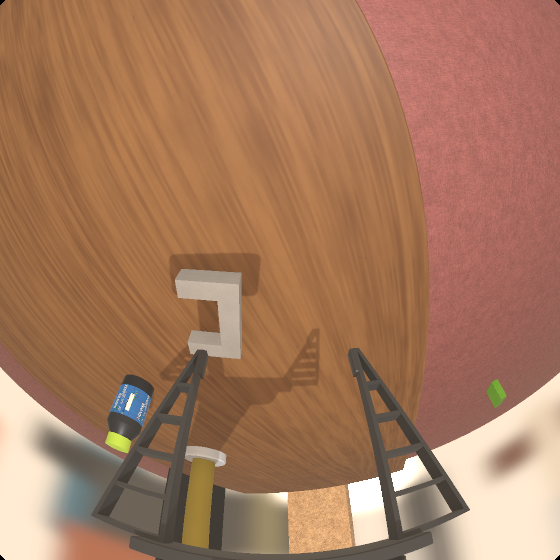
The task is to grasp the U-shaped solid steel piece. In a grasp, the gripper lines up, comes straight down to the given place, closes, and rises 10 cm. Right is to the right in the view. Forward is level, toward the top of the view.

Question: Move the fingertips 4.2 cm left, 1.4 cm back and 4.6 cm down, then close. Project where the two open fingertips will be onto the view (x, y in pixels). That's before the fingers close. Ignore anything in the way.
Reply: (173, 317) and (276, 318)

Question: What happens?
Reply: It's held firmly, and lifts cleanly.
